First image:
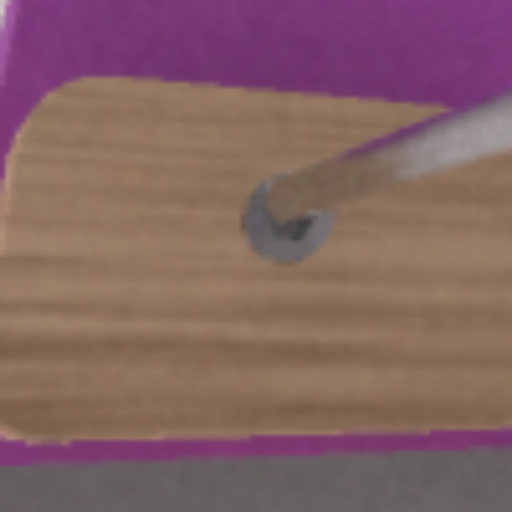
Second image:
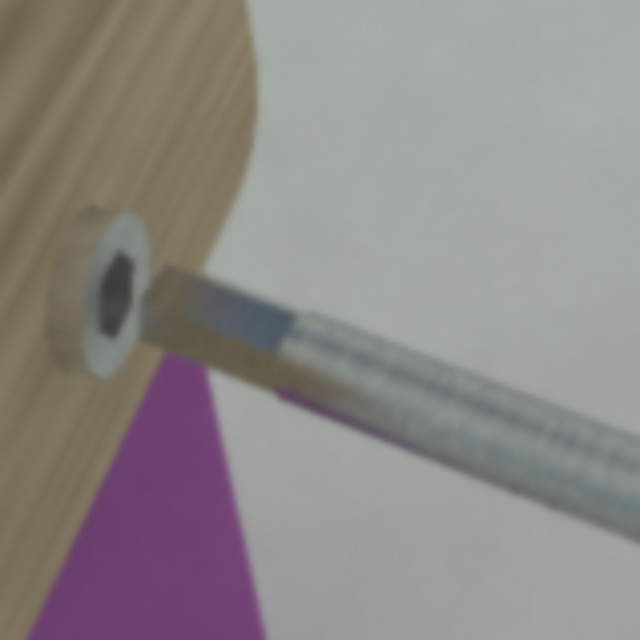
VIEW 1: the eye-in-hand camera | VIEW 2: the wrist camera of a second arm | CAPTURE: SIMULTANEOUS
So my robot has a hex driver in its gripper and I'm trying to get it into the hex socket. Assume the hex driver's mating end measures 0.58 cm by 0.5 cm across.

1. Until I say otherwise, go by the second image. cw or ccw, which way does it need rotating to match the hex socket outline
cw
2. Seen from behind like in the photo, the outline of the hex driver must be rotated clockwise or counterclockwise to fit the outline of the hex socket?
clockwise
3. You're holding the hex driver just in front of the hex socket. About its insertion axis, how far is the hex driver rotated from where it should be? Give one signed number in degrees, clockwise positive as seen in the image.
-13°
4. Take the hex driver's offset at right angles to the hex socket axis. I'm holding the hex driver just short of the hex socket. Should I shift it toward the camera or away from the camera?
I should shift it toward the camera.
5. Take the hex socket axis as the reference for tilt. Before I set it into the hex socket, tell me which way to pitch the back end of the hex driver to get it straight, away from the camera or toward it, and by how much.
Away from the camera by 6°
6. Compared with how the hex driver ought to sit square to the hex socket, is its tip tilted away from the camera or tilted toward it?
Away from the camera
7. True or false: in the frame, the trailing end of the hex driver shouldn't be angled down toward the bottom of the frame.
True
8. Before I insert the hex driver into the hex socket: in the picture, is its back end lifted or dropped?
Dropped
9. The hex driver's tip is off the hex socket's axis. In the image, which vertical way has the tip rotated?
Up
